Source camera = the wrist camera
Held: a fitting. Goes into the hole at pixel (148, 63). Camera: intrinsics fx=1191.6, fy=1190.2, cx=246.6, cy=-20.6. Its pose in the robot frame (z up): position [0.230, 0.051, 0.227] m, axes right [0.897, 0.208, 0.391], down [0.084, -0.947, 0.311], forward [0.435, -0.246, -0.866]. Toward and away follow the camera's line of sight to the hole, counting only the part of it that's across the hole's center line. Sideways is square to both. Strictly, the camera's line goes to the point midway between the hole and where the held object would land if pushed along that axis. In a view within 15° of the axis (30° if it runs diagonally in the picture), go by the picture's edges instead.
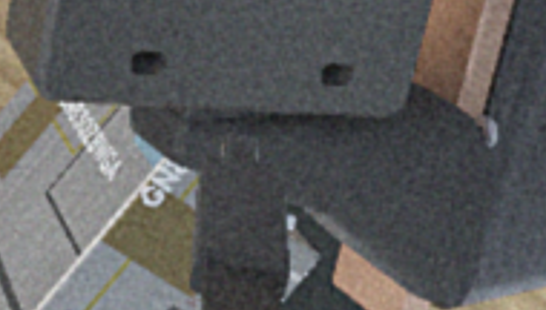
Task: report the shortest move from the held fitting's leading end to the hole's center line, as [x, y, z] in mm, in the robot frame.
[-7.9, 4.6, -0.1]

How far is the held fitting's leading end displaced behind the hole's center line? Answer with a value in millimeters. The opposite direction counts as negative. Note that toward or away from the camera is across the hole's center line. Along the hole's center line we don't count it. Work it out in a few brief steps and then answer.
Tip at (239, 143), hole at (148, 63)
Gap along the axis ≈ 11.8 mm
Pushed straight in, it lands at (203, 102)
Its miss has a component of 64.7 px away from the viewer
Scale that way ≈ 7.25 px/mm
Offset = 64.7 / 7.25 = 8.9 mm
So: 8.9

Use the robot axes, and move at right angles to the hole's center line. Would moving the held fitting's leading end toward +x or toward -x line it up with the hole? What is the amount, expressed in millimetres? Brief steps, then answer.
Move to the right ≈ -1.9 mm, along [0.67, 0.75, 0.01]
Move away from the viewer ≈ -8.9 mm, along [0.75, -0.67, 0.01]
x: -1.9 × 0.67 + -8.9 × 0.75 = -7.9 mm
So: 7.9 mm -x

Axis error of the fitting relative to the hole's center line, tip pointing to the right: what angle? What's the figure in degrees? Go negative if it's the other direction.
17

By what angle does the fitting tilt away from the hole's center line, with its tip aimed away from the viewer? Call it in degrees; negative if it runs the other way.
14

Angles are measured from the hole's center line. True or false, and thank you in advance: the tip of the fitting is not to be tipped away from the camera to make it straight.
True

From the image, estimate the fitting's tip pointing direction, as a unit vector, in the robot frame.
[0.38, 0.05, -0.92]

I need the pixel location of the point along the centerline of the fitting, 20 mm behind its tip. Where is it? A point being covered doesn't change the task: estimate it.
(240, 234)

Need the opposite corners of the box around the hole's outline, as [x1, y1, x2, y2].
[130, 50, 167, 76]

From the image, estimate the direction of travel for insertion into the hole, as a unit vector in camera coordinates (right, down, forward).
[-0.38, -0.31, 0.87]

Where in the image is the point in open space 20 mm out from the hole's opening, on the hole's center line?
(208, 135)

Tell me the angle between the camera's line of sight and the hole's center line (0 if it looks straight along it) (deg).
29
